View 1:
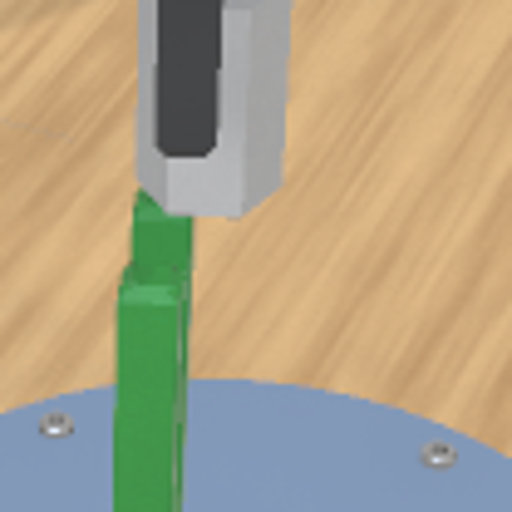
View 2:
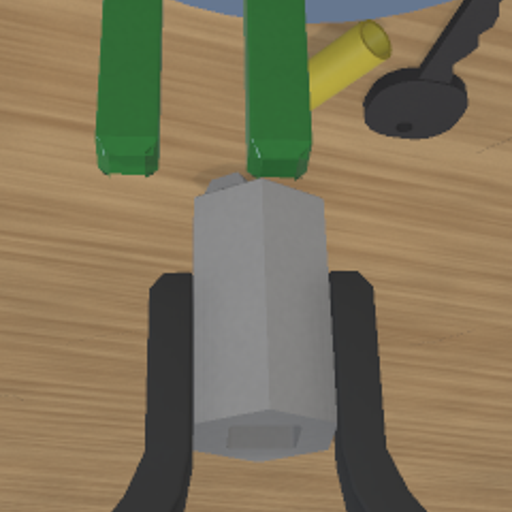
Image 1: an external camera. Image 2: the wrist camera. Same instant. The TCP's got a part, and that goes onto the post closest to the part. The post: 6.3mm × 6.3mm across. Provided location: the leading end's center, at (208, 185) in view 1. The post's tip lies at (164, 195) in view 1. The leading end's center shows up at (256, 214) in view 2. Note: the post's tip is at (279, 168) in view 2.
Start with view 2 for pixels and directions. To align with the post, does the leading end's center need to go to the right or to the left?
Right
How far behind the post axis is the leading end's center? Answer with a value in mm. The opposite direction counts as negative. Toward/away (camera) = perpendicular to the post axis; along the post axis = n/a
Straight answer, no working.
4
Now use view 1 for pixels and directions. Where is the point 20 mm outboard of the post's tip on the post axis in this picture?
(170, 28)
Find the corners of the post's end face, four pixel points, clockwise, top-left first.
(142, 180), (191, 183), (187, 209), (137, 206)
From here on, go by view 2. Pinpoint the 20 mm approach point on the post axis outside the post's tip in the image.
(285, 349)
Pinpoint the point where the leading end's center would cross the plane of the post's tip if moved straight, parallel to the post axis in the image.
(256, 191)
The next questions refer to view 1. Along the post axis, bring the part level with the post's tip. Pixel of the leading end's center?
(207, 207)
